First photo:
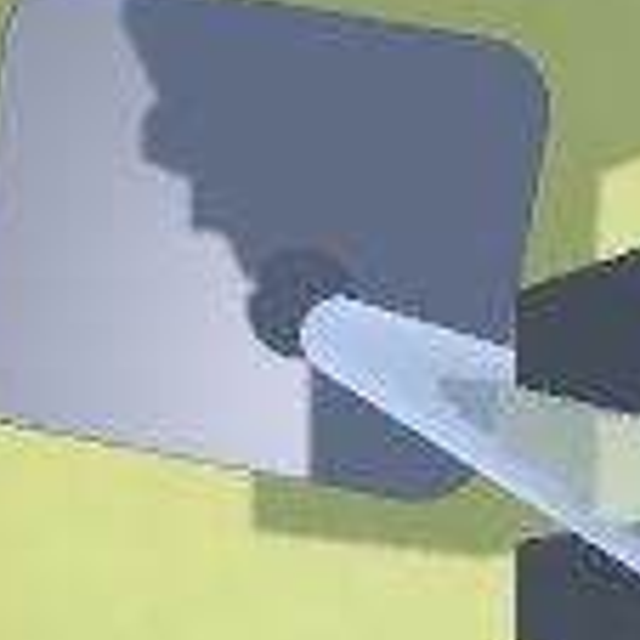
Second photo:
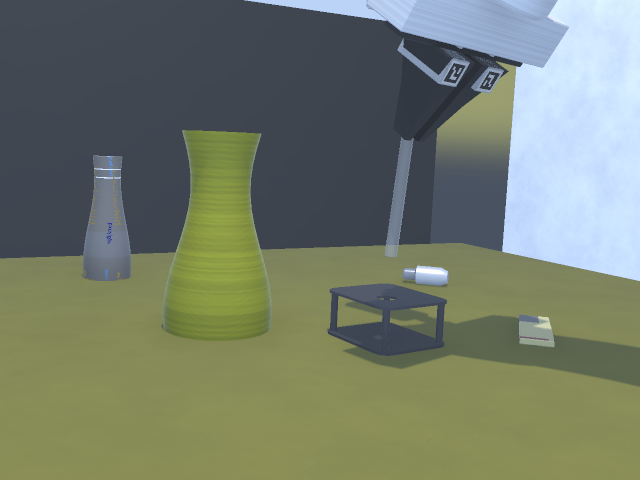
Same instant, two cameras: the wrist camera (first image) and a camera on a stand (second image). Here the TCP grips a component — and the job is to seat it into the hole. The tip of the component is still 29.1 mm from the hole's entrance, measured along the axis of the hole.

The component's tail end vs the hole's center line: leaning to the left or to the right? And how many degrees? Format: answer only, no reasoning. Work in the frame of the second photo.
5 degrees right
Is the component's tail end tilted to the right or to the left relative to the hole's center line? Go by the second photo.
right
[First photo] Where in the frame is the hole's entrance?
x=302, y=304
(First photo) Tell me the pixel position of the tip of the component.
x=338, y=336
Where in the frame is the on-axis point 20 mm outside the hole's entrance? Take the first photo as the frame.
x=317, y=324
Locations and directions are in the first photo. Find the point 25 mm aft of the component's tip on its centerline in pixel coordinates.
x=386, y=358
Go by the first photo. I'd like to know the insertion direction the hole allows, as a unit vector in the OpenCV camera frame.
[0.08, -0.02, 1.00]
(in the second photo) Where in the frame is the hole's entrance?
x=386, y=297
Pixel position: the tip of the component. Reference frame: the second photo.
x=390, y=256
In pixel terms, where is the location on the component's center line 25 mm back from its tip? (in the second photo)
x=395, y=219
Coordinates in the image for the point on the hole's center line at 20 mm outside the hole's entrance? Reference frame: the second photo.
x=388, y=269
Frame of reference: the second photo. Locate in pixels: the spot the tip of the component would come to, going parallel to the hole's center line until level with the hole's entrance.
x=388, y=298
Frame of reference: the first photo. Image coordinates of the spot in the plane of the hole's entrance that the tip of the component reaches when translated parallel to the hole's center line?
x=313, y=305
